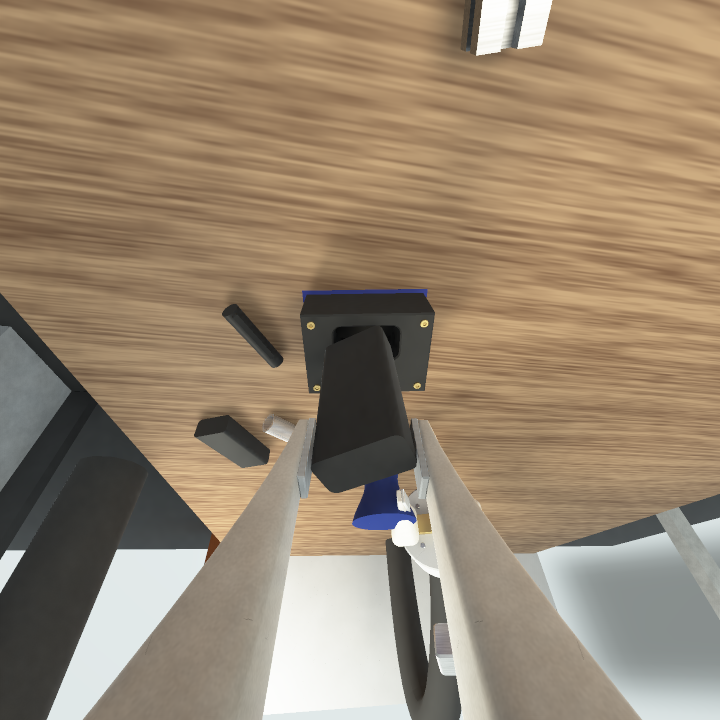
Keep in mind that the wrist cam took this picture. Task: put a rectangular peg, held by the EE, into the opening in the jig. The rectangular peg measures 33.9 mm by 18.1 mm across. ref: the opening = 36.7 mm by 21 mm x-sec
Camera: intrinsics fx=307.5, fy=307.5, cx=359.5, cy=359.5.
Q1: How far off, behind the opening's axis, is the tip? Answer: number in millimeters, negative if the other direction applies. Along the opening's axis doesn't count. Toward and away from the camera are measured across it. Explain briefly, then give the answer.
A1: Tip at (358, 349), opening at (366, 344)
Gap along the axis ≈ 2.9 mm
Pushed straight in, it lands at (357, 346)
Its miss has a component of 1.9 px away from the viewer
Scale that way ≈ 1.57 px/mm
Offset = 1.9 / 1.57 = 1.2 mm
=> 1.2
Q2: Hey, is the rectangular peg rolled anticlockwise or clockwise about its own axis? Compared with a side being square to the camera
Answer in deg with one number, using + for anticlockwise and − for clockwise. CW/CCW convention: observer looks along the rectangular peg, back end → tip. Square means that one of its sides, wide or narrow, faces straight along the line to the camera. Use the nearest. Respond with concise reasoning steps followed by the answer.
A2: Across its tip, its midline runs from (330, 360) to (386, 337)
Square to the camera, that would run from (327, 350) to (388, 347)
So it's rolled about 23° anticlockwise
=> 23
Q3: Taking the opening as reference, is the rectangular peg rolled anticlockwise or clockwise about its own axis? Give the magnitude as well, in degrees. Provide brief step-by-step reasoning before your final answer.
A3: Across its tip, its midline runs from (330, 360) to (386, 337)
Matched to the opening, that would run from (327, 349) to (388, 348)
So it's rolled about 25° anticlockwise
=> anticlockwise, 25°
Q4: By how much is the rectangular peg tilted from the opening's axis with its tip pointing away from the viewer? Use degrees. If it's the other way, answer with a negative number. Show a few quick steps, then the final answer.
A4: If it were straight, the rectangular peg would be seen about 30° from end-on
It's seen about 31° from end-on
Its back end leans 31 - 30 = 1° away from the viewer, so its tip points toward the viewer
=> -1
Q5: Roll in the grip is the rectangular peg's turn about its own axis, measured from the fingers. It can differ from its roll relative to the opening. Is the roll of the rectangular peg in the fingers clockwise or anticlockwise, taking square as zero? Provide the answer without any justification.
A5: anticlockwise
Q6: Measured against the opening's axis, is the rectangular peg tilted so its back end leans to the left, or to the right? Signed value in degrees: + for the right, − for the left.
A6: 0
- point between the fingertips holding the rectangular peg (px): (363, 427)
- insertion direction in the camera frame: [-0.03, -0.53, 0.85]
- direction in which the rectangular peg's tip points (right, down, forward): [-0.03, -0.54, 0.84]
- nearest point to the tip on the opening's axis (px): (367, 346)
